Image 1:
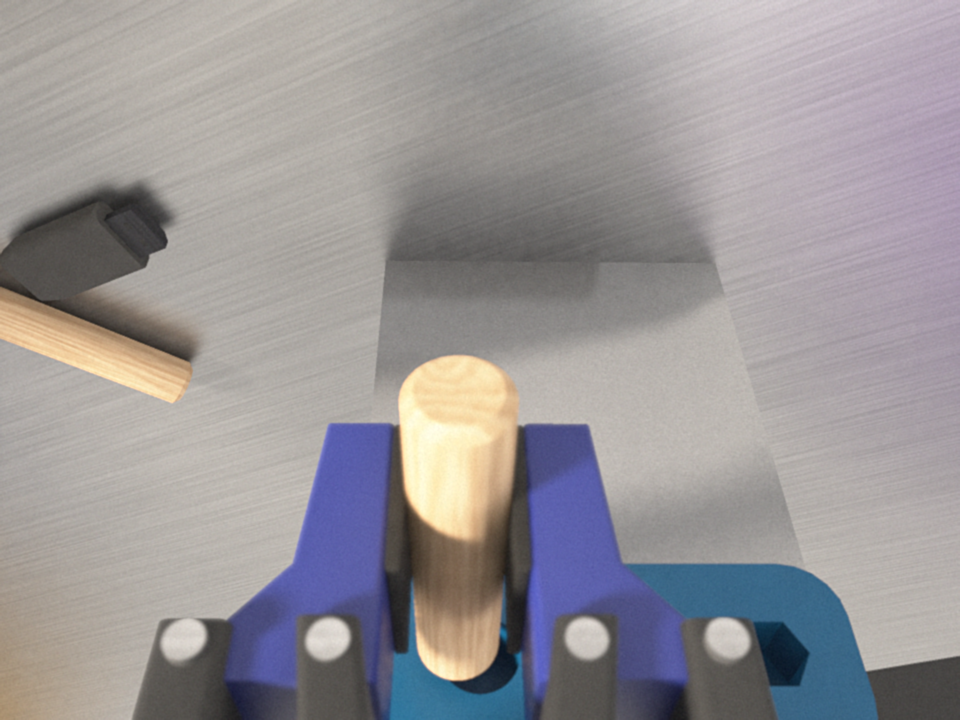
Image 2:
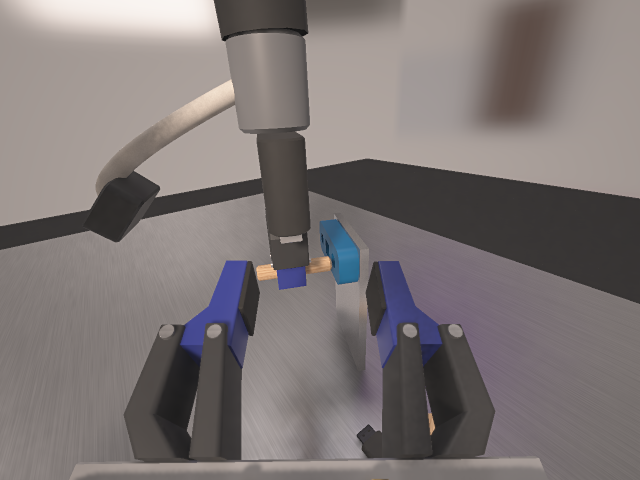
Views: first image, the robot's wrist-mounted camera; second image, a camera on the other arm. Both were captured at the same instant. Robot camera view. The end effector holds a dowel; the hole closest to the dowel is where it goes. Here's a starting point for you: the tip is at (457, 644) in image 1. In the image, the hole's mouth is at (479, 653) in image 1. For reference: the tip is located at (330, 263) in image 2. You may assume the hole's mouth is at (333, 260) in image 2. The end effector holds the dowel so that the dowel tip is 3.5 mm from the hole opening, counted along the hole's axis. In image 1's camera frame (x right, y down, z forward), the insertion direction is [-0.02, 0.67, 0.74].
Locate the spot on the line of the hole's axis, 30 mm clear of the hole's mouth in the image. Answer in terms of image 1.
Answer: (484, 566)

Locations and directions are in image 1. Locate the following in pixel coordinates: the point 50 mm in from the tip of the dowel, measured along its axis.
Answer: (458, 472)

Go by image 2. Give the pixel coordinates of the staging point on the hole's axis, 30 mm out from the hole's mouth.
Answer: (301, 265)

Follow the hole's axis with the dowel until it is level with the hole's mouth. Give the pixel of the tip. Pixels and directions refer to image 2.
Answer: (334, 262)

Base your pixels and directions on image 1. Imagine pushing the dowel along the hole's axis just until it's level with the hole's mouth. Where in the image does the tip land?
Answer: (457, 652)

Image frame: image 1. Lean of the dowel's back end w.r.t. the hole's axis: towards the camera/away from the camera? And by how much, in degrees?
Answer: 0.0°

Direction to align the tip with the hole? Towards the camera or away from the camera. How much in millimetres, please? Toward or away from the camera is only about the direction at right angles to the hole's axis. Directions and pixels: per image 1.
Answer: towards, 0.1 mm

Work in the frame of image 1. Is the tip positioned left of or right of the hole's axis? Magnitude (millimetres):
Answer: left, 3.8 mm

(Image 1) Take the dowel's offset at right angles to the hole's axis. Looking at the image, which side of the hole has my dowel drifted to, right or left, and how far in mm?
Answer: Left, 3.8 mm

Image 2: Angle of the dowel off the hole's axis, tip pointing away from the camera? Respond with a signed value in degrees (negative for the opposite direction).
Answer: 0.0
